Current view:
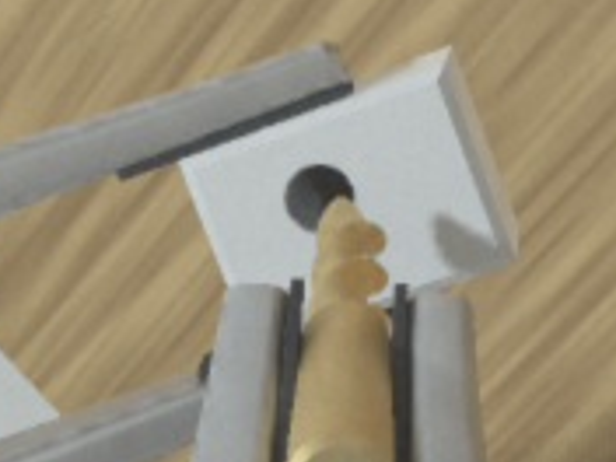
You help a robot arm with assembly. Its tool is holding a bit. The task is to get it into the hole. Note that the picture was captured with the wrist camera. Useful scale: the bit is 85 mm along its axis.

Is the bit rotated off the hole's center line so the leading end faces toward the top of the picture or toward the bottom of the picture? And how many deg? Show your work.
Leading end at x=352, y=228
50 mm back along its center line: x=345, y=351
If it were straight, that would be at x=299, y=341
The difference has a component of 9.9 px toward the bottom of the picture
At about 12.85 px/mm, that's 9.9 / 12.85 = 0.8 mm
Its rear end leans asin(0.8 / 50) = 1° that way, so its leading end points toward the top of the picture
Answer: Up, 1°

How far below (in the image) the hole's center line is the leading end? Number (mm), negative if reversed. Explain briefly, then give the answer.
Leading end at x=352, y=228, hole at x=320, y=199
Gap along the axis ≈ 9.0 mm
Pushed straight in, it lands at x=359, y=213
Its miss has a component of 13.8 px toward the bottom of the picture
Scale that way ≈ 9.71 px/mm
Offset = 13.8 / 9.71 = 1.4 mm
Answer: 1.4

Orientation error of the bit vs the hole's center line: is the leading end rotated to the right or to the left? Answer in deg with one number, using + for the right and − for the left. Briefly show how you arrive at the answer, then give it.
Leading end at x=352, y=228
50 mm back along its center line: x=345, y=351
If it were straight, that would be at x=299, y=341
The difference has a component of 46.7 px to the right
At about 13.14 px/mm, that's 46.7 / 13.14 = 3.6 mm
Its rear end leans asin(3.6 / 50) = 4° that way, so its leading end points to the left
Answer: -4

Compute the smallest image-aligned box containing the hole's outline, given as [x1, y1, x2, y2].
[286, 165, 355, 233]

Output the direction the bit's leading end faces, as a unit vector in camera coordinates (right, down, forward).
[-0.01, -0.23, 0.97]

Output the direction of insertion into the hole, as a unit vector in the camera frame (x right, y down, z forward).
[0.06, -0.21, 0.98]

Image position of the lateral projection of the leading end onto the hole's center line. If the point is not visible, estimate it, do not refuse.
x=312, y=214

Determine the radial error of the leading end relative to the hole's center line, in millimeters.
4.2 mm
